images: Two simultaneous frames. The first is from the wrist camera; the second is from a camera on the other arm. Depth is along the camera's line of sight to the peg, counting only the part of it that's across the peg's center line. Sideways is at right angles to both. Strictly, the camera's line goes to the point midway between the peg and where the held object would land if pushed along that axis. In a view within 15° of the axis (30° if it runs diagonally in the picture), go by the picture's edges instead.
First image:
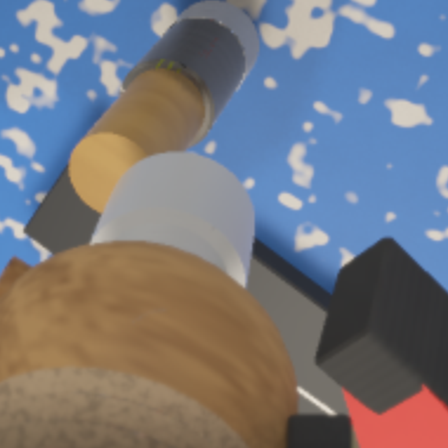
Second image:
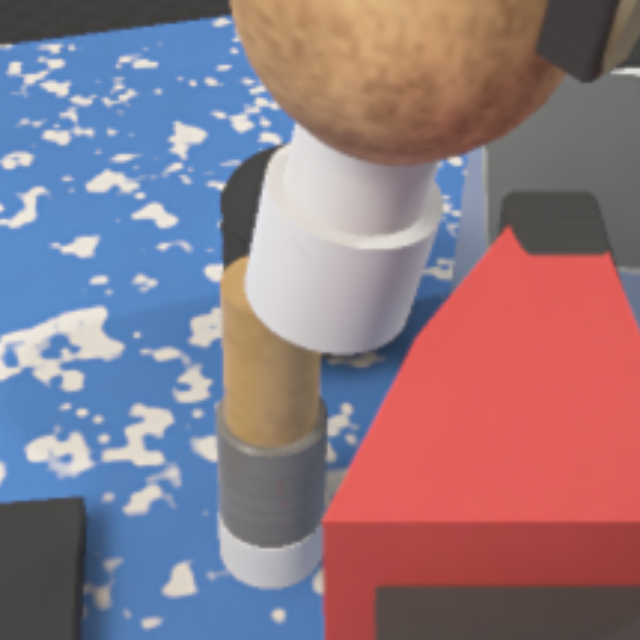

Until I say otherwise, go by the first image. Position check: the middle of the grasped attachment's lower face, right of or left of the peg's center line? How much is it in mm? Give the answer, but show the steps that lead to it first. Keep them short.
Leading end at (181, 219), peg at (112, 176)
Gap along the axis ≈ 6.9 mm
Pushed straight on, it lands at (194, 196)
Its miss has a component of 79.4 px right
Scale that way ≈ 6.63 px/mm
Offset = 79.4 / 6.63 = 12.0 mm
So: Right, 12.0 mm
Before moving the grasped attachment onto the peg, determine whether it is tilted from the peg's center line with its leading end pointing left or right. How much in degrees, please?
Left, 6°
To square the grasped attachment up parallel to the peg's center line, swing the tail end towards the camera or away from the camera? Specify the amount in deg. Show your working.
If it were straight, the grasped attachment would be seen about 35° from end-on
It's seen about 28° from end-on
Its tail end leans 35 - 28 = 7° towards the camera, so its leading end points away from the camera
So: Away, 7°
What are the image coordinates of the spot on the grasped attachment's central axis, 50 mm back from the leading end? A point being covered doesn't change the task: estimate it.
(118, 445)
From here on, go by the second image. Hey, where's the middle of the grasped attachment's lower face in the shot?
(327, 294)
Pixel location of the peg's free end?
(271, 283)
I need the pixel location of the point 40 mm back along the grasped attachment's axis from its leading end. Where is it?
(400, 22)
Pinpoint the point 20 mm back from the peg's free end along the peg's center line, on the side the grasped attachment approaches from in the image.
(271, 162)
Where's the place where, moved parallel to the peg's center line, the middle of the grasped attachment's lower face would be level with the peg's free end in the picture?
(325, 334)
